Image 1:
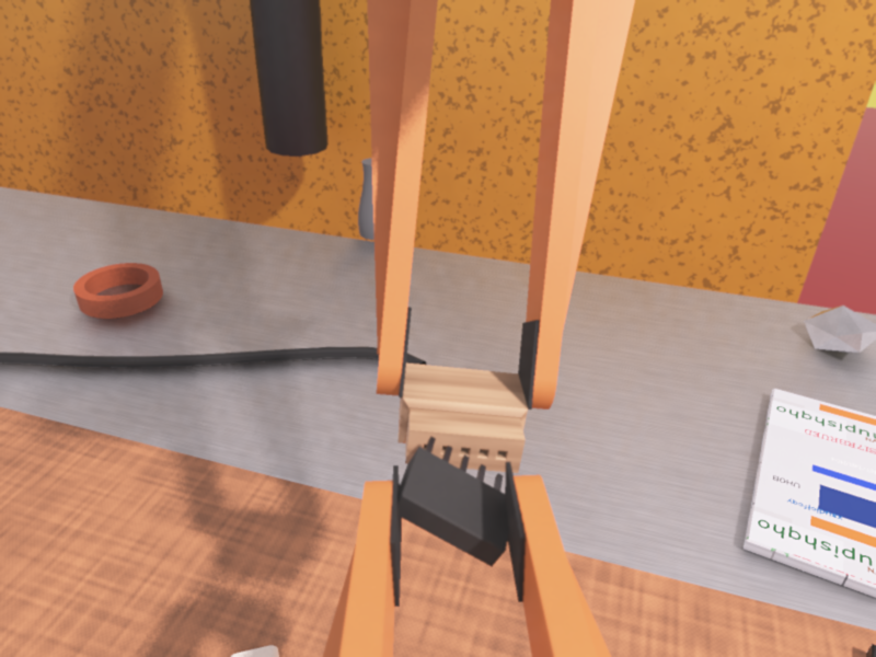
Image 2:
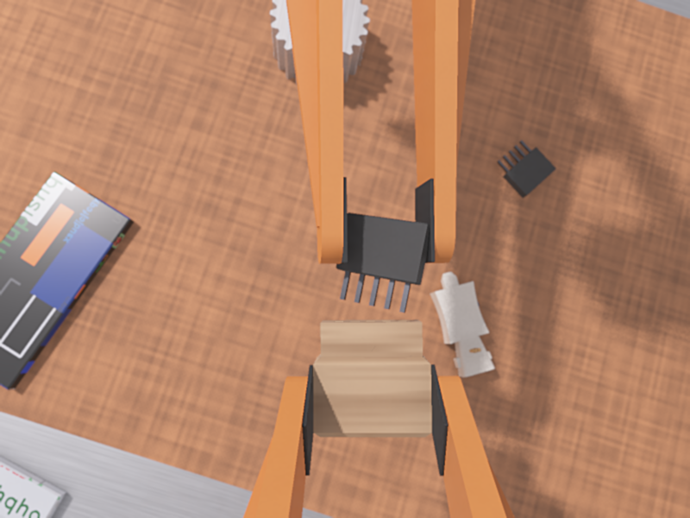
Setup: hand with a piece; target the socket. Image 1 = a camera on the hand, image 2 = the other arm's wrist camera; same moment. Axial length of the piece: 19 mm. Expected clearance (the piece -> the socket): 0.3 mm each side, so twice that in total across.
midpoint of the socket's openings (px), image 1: (464, 452)
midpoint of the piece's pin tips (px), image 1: (465, 457)
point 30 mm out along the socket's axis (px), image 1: (478, 574)
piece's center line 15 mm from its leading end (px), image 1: (452, 513)
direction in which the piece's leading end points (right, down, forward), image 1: [0.19, -0.43, 0.88]
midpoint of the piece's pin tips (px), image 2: (371, 305)
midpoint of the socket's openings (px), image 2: (370, 321)
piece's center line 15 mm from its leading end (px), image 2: (385, 238)
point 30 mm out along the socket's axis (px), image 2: (369, 185)
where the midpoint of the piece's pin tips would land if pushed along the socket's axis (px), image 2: (371, 321)
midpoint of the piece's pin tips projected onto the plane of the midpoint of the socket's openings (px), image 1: (464, 446)
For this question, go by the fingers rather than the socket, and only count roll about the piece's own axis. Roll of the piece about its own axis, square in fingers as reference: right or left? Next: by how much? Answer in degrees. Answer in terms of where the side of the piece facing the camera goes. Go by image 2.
left, 29 degrees
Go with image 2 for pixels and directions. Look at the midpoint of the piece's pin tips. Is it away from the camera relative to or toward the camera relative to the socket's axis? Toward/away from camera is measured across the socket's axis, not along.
toward
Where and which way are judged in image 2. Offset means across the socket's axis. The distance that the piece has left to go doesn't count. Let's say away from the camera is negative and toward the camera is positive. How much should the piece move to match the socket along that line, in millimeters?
-1.2 mm
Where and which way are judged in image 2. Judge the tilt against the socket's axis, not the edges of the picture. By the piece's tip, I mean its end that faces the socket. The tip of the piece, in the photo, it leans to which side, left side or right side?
left
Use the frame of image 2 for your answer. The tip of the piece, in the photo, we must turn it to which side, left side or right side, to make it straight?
right
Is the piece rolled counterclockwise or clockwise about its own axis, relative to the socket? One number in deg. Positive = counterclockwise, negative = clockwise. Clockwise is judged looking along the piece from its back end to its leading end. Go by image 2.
-21
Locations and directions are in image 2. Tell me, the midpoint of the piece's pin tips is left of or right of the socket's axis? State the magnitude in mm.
right, 0.3 mm
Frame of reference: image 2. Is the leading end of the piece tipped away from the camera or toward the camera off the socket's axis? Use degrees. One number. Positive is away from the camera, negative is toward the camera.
-2
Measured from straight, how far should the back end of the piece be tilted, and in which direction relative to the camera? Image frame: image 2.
2°, toward the camera
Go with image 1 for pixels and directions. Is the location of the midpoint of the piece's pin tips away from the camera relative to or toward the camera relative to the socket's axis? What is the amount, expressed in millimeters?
toward, 1.2 mm
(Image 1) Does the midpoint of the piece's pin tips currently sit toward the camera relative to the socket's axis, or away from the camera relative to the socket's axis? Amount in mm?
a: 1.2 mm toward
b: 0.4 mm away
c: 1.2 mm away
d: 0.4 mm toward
a
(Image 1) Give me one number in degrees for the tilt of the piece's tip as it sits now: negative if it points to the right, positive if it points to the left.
-12°
